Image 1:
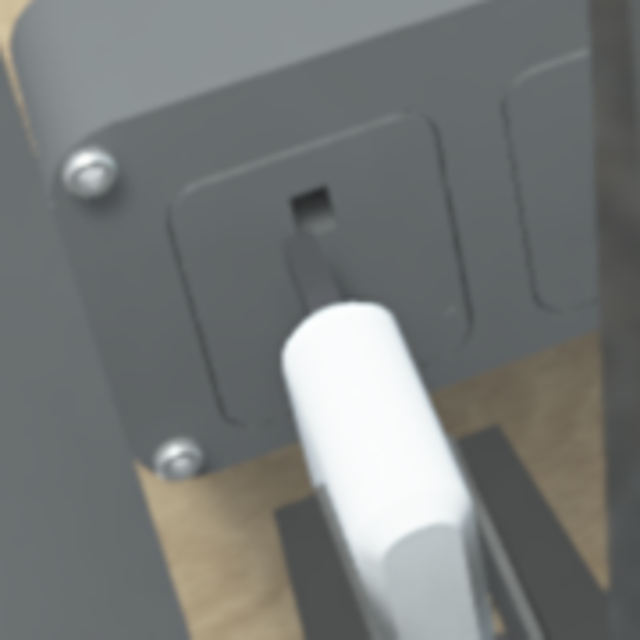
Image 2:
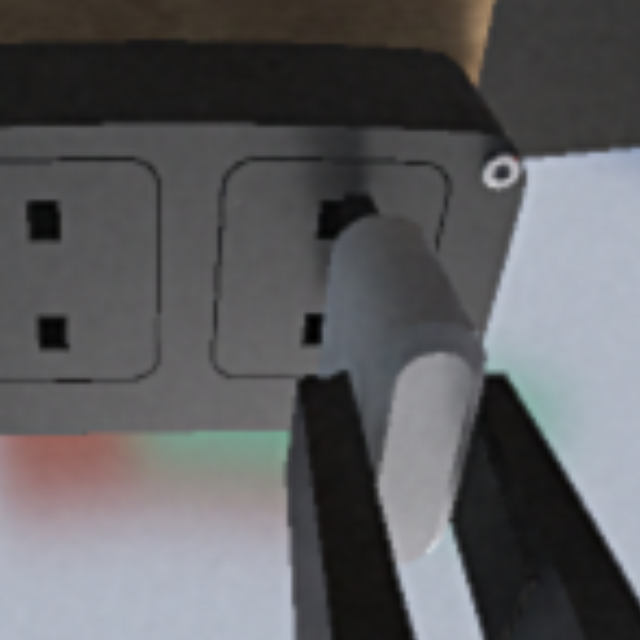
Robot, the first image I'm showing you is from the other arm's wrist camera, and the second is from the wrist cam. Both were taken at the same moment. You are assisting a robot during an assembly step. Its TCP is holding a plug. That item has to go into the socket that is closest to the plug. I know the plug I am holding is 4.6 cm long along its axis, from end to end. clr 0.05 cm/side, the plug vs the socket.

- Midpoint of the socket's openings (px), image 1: (327, 275)
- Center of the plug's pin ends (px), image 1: (312, 303)
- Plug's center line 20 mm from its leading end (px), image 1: (360, 425)
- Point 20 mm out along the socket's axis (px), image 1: (373, 383)
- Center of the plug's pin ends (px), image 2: (347, 273)
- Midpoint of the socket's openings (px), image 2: (325, 277)
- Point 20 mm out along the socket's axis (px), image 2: (347, 360)
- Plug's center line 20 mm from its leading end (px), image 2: (373, 345)
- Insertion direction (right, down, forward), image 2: [-0.09, -0.70, 0.71]
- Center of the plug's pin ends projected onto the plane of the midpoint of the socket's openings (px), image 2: (345, 267)
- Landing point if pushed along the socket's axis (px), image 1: (308, 294)
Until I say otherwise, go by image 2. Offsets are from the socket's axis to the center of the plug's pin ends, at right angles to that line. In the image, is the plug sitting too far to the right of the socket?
Yes
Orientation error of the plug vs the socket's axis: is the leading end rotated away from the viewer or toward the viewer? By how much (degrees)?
6° away
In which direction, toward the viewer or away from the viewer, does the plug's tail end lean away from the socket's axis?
Toward
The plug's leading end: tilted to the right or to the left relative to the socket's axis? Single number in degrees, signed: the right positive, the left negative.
-2
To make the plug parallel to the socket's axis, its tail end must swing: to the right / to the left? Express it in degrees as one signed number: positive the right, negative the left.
-2
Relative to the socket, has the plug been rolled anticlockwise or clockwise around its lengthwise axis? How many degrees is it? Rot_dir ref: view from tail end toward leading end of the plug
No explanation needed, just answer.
0°
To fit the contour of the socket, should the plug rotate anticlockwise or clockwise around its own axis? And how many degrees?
0°
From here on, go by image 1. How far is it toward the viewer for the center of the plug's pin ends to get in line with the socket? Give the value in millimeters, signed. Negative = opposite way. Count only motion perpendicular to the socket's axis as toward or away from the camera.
+1.7
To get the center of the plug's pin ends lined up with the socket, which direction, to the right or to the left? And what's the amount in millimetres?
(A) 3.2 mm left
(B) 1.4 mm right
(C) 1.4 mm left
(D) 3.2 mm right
D
